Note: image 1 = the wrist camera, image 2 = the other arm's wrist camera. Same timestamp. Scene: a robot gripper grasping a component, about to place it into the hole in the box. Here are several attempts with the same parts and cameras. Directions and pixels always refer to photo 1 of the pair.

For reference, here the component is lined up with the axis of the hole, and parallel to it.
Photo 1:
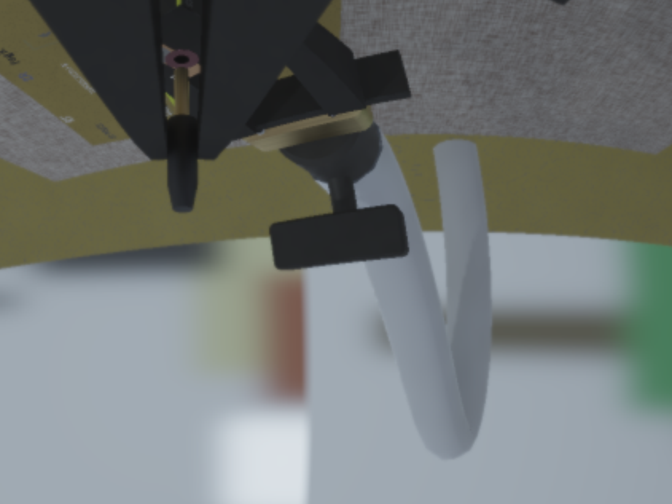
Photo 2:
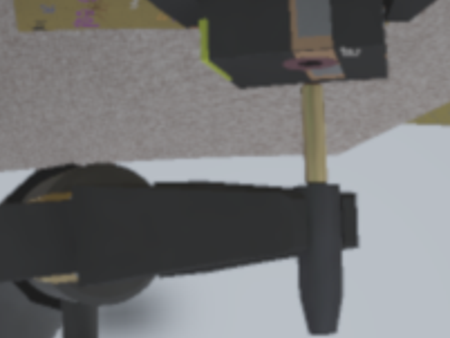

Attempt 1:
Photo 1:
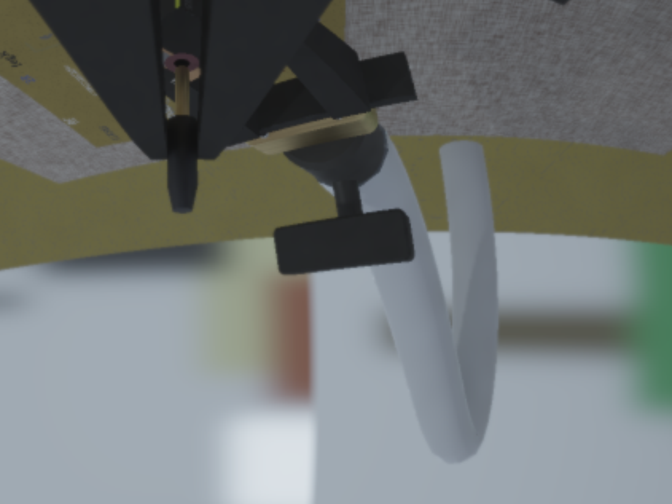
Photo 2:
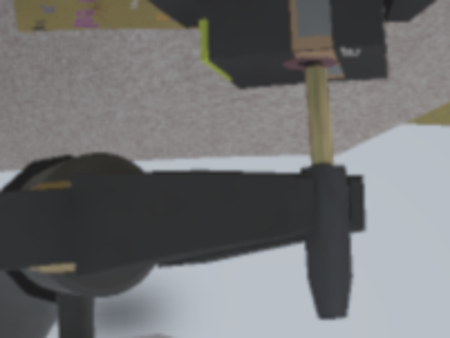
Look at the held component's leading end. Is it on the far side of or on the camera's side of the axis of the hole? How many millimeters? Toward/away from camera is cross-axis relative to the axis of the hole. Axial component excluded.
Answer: Far side, 1.3 mm
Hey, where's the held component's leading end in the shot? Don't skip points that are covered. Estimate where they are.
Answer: [182, 68]
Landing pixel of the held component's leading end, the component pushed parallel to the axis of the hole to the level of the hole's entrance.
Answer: [182, 65]

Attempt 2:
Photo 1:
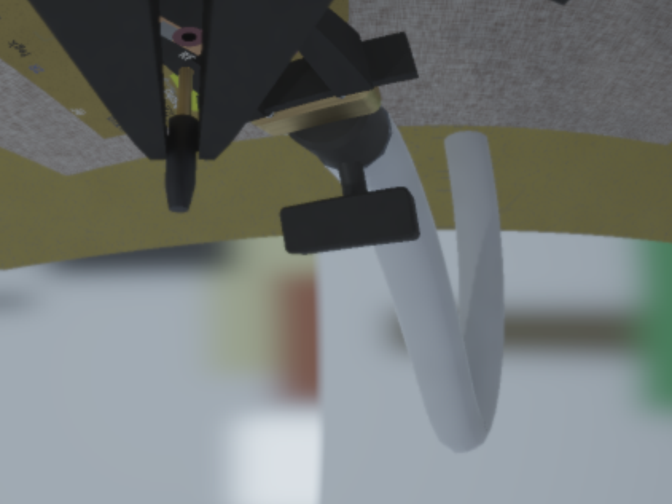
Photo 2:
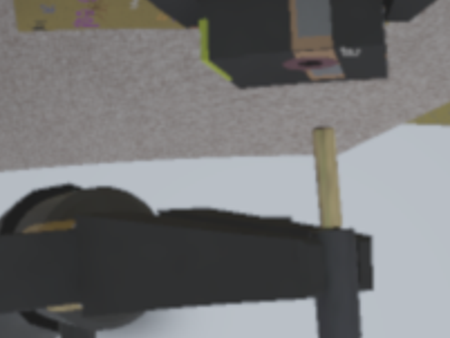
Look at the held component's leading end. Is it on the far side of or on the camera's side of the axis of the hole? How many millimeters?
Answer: Far side, 1.3 mm
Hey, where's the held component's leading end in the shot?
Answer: [186, 69]
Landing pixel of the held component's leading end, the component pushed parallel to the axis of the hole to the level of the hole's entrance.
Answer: [185, 39]

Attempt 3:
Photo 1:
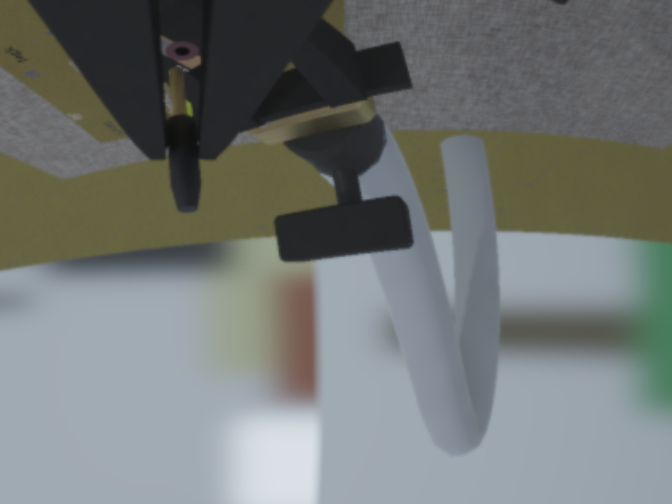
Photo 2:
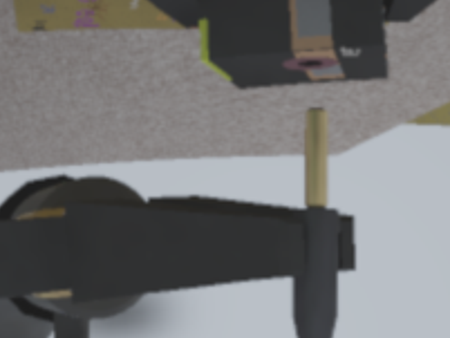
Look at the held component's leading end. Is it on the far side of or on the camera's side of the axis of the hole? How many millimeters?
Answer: Camera's side, 1.3 mm
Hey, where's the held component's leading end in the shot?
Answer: [175, 69]
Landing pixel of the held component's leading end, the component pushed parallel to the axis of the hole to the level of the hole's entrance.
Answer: [175, 48]
